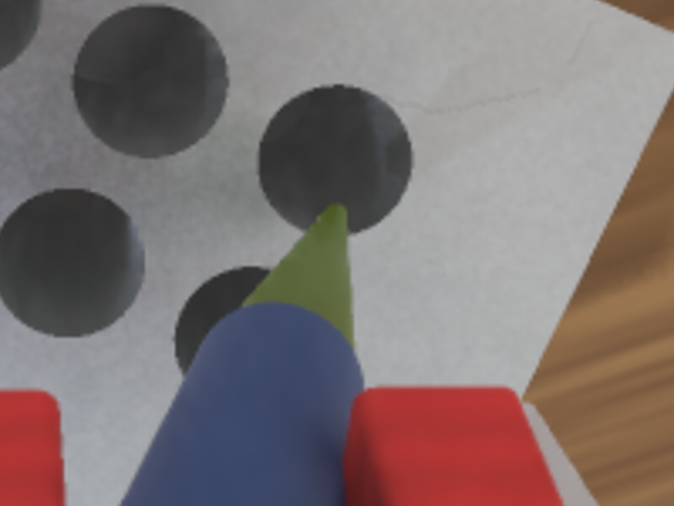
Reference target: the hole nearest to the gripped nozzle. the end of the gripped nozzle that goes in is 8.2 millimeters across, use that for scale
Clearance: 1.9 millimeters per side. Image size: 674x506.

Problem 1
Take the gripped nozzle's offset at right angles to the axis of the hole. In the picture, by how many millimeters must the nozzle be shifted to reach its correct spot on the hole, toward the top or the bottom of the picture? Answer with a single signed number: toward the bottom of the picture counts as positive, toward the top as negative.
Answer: -4 mm
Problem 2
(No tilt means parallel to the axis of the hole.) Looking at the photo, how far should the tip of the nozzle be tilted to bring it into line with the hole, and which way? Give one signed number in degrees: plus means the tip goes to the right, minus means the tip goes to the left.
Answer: -18°
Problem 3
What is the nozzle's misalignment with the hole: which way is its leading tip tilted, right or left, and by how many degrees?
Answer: Right, 18 degrees
